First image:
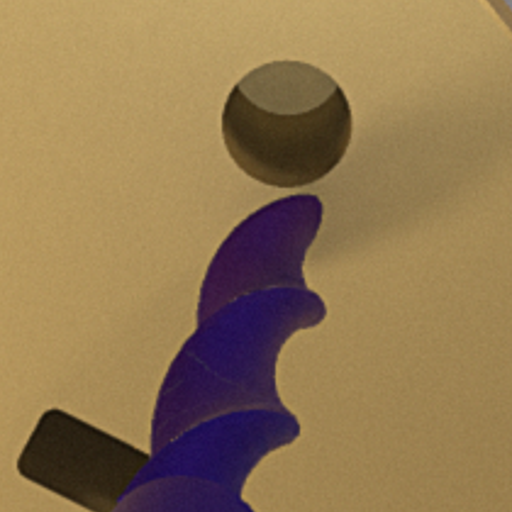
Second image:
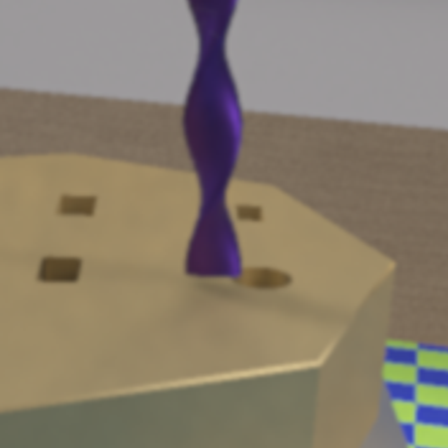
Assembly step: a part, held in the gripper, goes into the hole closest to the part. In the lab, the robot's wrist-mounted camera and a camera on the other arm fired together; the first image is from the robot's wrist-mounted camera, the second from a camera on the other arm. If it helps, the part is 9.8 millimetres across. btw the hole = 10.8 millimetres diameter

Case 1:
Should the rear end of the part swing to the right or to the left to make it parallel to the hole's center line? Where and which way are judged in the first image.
right
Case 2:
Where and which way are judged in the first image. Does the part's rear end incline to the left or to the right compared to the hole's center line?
left
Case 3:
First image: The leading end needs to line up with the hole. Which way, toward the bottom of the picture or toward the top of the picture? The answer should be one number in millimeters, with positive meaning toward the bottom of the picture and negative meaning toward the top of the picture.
-9.4
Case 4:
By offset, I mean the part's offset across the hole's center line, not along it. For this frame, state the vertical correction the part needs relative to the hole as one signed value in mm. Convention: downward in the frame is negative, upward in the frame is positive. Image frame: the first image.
+9.4 mm
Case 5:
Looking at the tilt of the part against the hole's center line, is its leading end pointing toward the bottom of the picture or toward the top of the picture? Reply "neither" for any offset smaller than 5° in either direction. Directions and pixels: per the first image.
neither
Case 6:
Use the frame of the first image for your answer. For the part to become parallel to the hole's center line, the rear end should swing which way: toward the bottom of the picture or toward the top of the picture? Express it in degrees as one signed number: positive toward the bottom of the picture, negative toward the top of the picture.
-1.1
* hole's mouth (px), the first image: (287, 124)
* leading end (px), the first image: (281, 240)
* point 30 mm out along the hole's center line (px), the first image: (285, 219)
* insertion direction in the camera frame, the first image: [0.00, -0.24, 0.97]
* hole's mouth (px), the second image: (261, 277)
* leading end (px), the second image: (213, 273)
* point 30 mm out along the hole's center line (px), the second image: (273, 105)
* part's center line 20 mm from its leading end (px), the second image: (212, 156)
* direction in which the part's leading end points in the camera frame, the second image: [0.00, 0.95, 0.31]
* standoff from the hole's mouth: 1.9 mm
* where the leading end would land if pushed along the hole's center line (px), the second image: (212, 284)
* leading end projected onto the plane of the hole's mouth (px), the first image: (281, 234)
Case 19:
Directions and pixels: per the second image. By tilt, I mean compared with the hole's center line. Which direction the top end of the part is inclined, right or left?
It is inclined to the left.
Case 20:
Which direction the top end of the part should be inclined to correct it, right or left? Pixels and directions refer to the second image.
It should be inclined to the right.
